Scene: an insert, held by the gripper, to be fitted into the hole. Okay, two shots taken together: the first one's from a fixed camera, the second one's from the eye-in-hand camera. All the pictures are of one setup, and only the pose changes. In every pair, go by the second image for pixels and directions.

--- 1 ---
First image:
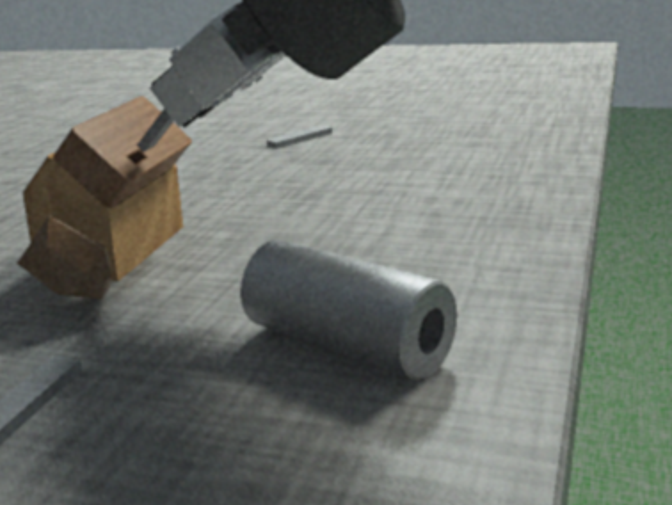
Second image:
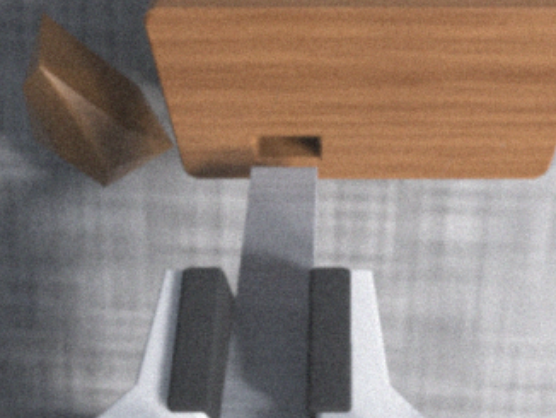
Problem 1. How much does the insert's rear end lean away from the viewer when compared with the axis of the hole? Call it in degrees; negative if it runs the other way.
0

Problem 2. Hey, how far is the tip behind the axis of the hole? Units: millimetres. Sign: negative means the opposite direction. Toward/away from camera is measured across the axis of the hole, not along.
0

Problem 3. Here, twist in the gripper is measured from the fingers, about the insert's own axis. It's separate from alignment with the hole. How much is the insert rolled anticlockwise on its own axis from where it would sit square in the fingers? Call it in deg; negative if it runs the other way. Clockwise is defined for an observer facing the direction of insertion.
0

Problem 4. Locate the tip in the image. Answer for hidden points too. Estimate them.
[285, 175]

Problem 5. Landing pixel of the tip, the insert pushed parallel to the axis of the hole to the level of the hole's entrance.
[287, 149]

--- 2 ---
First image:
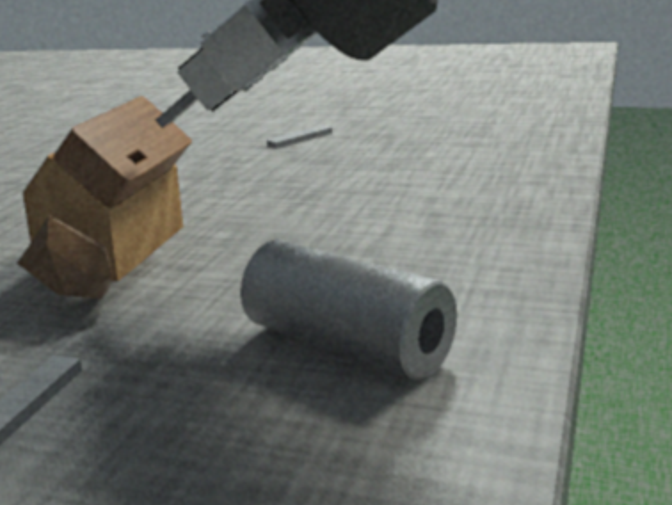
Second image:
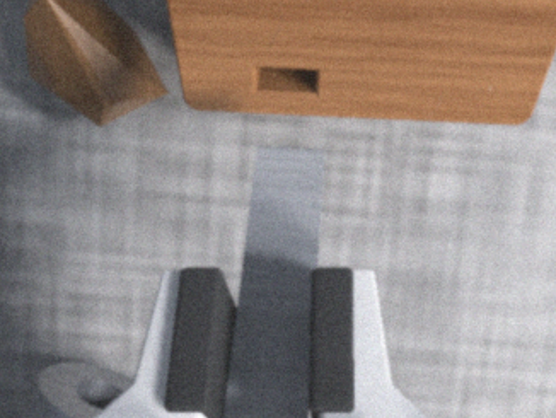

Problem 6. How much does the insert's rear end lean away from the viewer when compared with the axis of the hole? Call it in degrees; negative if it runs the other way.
+11

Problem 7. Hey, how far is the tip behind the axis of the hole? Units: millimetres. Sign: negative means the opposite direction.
-1

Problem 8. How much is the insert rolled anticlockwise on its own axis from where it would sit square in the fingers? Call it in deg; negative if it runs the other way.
-3

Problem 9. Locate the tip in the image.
[291, 154]

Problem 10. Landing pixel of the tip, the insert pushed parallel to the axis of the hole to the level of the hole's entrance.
[296, 79]

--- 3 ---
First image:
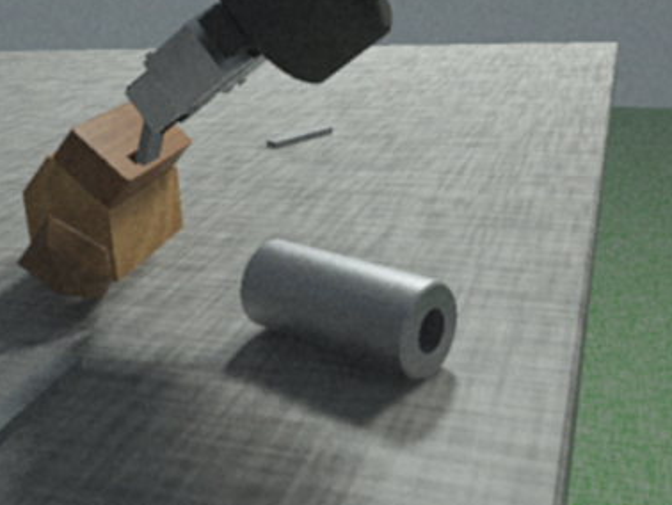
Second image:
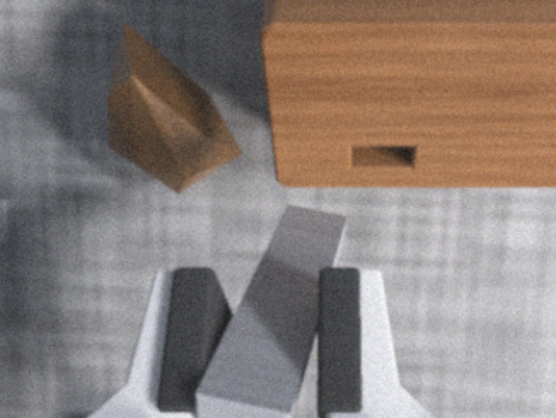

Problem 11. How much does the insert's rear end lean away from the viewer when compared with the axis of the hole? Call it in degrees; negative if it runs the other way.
-20

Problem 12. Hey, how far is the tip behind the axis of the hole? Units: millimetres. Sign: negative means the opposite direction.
+7

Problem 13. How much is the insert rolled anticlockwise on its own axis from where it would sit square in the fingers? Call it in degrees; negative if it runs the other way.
-9

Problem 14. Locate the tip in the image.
[316, 220]

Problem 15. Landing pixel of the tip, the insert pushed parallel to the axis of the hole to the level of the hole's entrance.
[317, 185]

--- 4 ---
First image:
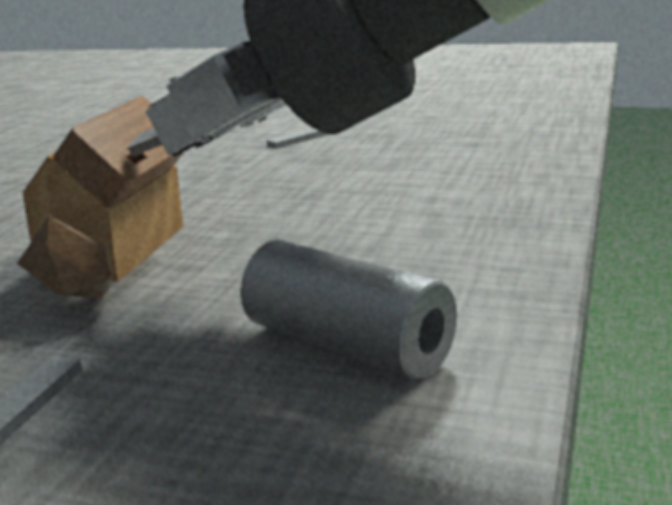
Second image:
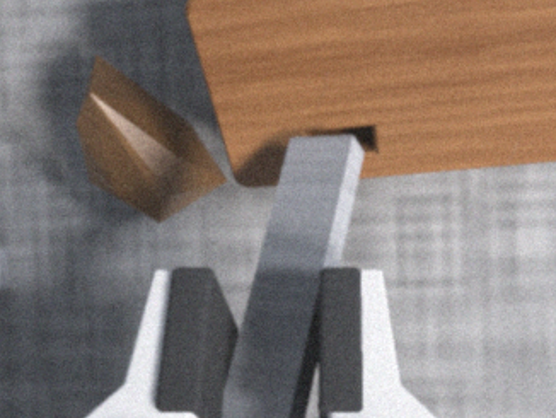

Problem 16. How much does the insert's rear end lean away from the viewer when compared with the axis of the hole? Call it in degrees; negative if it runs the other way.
+28

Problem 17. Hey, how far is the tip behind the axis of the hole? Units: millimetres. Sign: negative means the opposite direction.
-3

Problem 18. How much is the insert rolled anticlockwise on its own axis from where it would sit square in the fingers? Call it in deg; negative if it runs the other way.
+23

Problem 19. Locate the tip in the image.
[327, 142]

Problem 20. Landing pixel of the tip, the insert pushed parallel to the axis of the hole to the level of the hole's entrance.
[328, 126]
